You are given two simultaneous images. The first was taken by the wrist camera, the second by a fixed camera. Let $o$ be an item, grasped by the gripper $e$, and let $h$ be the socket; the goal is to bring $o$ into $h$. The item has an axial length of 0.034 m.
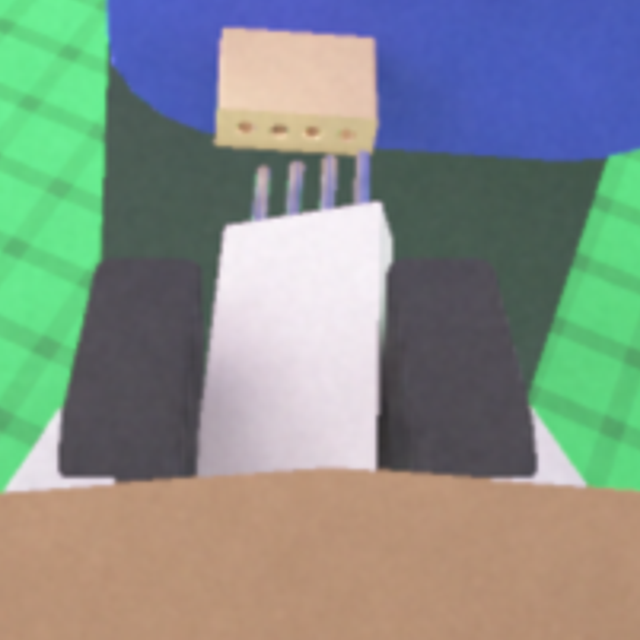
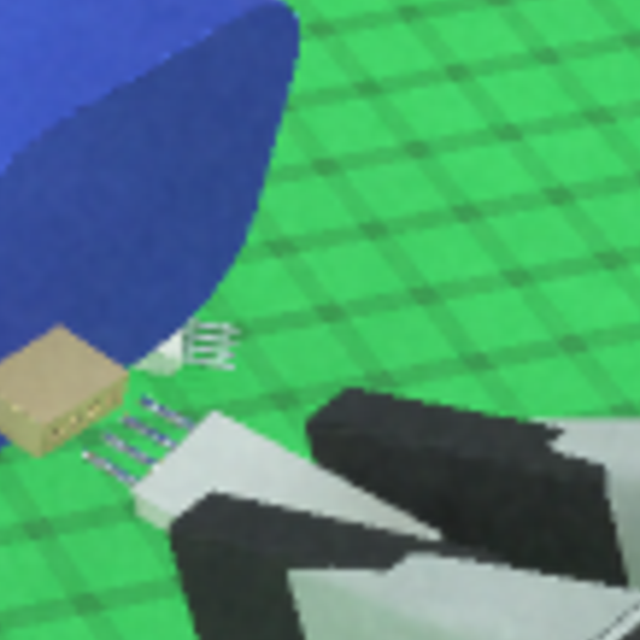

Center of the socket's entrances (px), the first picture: (296, 132)
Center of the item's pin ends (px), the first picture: (313, 163)
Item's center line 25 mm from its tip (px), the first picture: (295, 426)
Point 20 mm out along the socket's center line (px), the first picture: (294, 363)
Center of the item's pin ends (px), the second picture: (113, 427)
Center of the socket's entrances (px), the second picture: (83, 415)
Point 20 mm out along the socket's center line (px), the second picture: (256, 534)
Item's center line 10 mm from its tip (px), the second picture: (196, 474)
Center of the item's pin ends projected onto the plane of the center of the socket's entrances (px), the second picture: (92, 413)
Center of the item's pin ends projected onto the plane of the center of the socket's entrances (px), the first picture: (313, 137)
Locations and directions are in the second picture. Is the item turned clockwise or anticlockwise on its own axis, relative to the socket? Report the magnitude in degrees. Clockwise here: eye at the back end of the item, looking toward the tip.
Anticlockwise, 20°
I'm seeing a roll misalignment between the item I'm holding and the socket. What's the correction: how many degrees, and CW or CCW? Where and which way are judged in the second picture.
20° CW
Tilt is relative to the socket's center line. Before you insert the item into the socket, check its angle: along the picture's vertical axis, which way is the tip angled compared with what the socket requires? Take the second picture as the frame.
Down
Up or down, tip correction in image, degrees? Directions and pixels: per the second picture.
Up 4°
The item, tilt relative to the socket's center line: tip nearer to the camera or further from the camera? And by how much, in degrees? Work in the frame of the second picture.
Further, 10°
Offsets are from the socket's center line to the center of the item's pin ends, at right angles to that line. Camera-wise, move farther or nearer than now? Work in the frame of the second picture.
Nearer
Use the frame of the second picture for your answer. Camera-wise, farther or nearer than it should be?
Farther
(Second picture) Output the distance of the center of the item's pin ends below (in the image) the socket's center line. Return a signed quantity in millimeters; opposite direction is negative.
-0.6
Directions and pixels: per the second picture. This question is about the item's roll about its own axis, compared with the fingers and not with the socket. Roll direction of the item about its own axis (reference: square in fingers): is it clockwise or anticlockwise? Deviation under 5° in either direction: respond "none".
Anticlockwise
